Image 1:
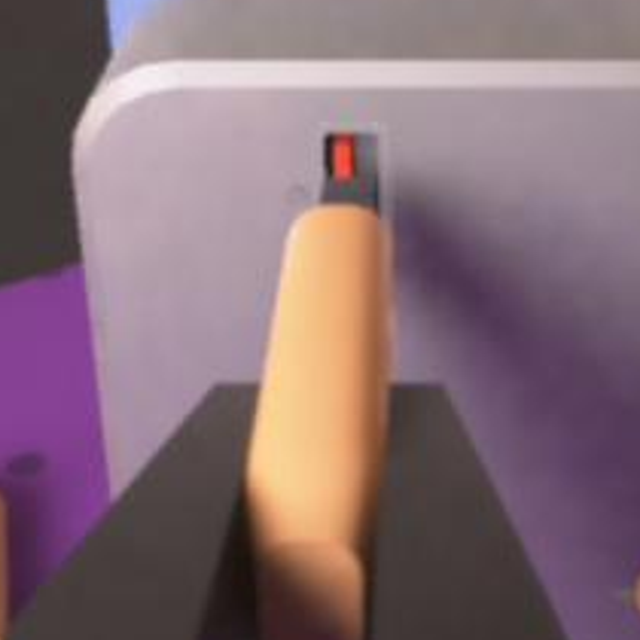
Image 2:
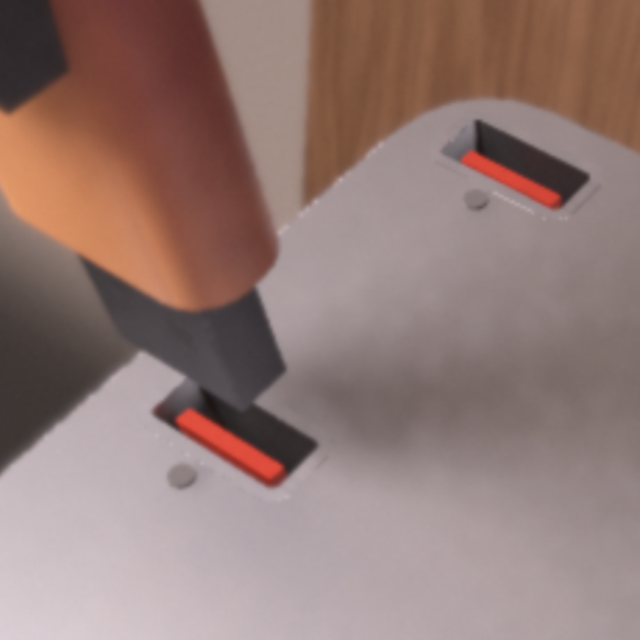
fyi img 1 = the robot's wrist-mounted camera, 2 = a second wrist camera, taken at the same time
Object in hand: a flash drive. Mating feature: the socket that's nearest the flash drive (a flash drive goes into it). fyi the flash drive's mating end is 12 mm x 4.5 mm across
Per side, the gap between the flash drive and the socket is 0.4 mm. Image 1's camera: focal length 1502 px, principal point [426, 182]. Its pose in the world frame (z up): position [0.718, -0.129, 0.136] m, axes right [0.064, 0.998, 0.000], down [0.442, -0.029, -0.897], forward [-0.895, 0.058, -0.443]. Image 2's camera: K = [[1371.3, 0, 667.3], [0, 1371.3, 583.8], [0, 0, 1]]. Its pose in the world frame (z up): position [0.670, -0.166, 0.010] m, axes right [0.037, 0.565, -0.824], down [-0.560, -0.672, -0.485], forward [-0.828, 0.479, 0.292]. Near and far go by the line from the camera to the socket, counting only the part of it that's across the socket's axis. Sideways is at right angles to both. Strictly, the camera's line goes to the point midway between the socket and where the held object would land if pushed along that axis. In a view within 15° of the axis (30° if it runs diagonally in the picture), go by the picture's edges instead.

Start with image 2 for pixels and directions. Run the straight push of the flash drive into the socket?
Yes. It's lined up and straight, so guide it straight in.
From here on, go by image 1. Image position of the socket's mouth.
[352, 194]
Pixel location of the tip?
[349, 235]
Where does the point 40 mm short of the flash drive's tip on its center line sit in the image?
[321, 524]
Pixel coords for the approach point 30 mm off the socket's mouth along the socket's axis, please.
[334, 370]
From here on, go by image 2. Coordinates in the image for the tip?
[203, 354]
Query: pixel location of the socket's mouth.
[234, 428]
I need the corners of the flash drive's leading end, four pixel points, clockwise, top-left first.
[117, 337], [164, 297], [289, 371], [244, 414]
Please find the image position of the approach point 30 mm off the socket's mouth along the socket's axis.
[87, 97]
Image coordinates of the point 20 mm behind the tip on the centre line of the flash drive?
[100, 120]
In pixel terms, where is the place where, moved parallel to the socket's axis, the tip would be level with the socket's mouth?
[235, 427]
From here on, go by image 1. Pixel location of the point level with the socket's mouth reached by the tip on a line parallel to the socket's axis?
[353, 193]
